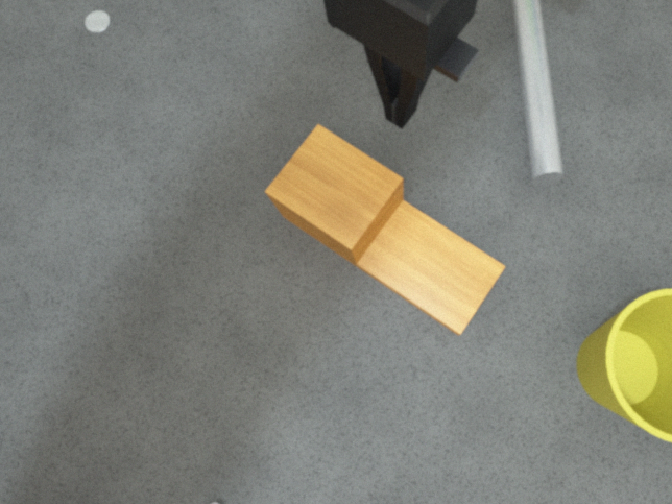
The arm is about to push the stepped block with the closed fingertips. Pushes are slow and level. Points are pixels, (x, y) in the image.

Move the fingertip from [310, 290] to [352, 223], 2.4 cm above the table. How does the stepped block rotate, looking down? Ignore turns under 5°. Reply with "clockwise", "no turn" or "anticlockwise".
no turn
